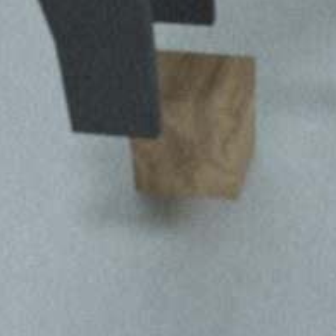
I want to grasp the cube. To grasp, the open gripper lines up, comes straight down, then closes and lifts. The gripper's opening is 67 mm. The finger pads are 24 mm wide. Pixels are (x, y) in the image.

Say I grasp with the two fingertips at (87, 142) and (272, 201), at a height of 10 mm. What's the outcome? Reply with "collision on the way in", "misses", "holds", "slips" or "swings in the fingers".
holds
